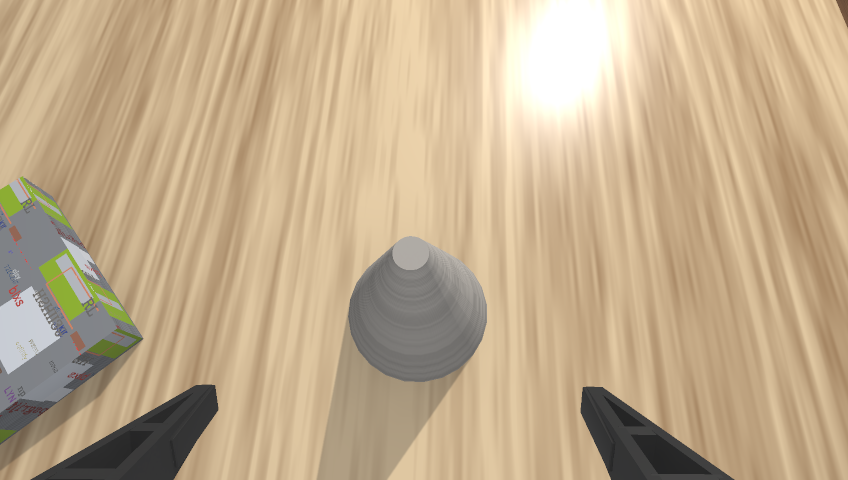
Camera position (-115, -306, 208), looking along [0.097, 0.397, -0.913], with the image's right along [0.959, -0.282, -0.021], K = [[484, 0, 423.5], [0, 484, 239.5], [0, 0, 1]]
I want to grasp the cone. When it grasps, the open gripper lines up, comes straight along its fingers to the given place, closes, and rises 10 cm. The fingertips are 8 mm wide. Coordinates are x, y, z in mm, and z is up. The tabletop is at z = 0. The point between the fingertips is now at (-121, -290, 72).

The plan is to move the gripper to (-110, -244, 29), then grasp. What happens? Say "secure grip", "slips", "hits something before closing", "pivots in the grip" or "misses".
secure grip

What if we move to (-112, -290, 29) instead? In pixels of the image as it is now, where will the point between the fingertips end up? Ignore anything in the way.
(431, 404)

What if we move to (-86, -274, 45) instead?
(489, 328)

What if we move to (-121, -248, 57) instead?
(367, 275)

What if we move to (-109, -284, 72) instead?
(433, 363)

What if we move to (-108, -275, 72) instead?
(427, 331)

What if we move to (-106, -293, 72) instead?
(452, 395)

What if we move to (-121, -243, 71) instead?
(358, 246)
